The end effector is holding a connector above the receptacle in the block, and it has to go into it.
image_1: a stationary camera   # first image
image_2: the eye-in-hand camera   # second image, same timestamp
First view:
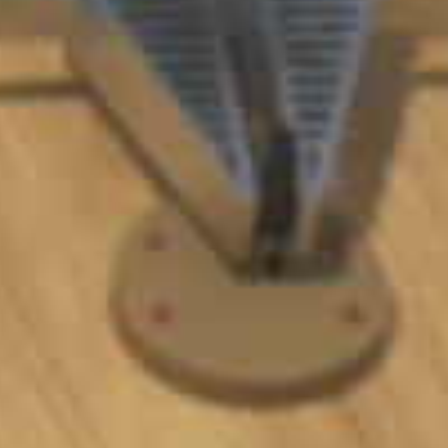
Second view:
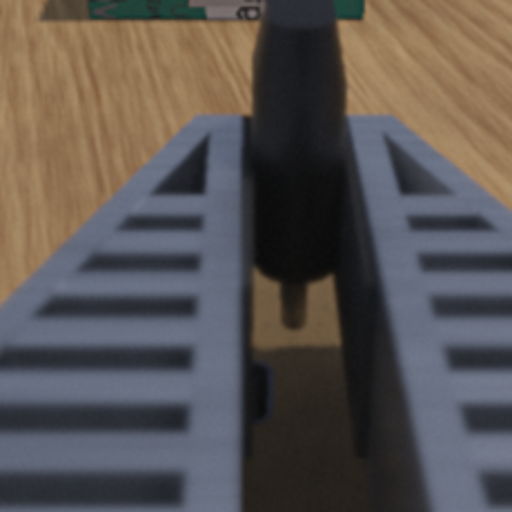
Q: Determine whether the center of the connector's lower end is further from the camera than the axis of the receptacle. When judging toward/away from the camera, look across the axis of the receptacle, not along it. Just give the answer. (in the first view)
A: No
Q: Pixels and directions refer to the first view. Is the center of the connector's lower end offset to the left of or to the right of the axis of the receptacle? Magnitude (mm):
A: 2.9 mm left
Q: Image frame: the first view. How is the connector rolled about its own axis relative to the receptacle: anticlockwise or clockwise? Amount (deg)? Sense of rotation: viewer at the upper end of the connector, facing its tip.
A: 3° anticlockwise
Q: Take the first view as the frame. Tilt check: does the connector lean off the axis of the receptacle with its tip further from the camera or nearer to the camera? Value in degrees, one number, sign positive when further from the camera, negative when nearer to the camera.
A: 0
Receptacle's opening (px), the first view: (272,262)
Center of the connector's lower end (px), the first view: (263,243)
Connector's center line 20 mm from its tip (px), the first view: (276,178)
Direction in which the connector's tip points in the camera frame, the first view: [0.00, 0.59, 0.81]
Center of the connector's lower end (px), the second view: (292,306)
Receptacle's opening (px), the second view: (254,391)
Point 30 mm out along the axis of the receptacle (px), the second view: (255,125)
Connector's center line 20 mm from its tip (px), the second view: (297,126)
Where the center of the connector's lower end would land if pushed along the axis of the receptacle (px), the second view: (290,375)
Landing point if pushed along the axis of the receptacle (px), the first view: (258,270)
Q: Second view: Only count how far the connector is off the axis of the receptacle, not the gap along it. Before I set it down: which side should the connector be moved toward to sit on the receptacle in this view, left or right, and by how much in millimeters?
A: Left, 3.7 millimeters
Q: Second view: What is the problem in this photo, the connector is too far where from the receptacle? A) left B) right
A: B
